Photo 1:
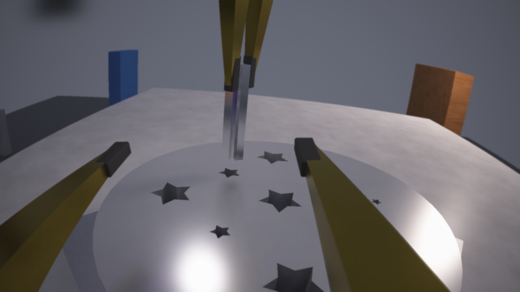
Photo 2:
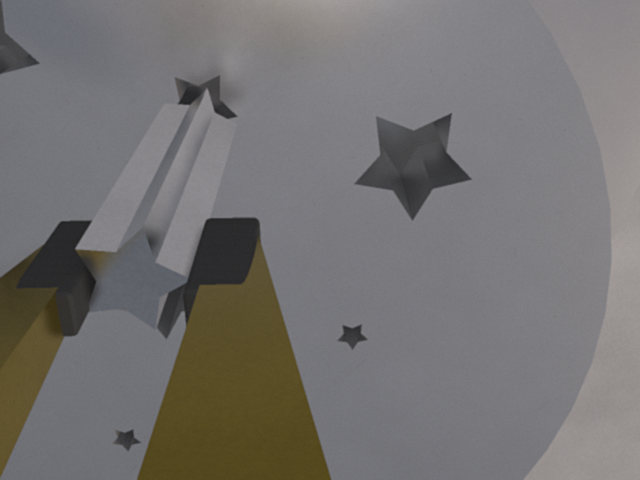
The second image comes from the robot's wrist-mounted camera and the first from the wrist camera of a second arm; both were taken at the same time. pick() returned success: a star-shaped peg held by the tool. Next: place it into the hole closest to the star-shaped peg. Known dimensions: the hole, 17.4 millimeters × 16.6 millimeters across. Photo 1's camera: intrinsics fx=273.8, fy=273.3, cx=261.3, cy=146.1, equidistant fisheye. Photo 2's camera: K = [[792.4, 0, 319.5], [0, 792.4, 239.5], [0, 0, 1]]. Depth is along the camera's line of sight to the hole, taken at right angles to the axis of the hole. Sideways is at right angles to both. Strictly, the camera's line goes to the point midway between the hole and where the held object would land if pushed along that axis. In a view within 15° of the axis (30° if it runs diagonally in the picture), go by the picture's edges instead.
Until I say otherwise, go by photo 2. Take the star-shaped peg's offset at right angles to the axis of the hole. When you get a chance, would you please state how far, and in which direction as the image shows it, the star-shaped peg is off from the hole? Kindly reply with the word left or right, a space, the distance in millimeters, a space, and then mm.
right 1.3 mm
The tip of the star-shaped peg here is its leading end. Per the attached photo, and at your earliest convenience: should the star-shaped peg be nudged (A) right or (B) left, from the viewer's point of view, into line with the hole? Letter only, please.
B
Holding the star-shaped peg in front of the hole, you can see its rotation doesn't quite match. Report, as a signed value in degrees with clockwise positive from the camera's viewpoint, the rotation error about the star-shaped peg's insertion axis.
-17 degrees
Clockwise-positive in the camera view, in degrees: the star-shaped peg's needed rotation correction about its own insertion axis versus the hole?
17°
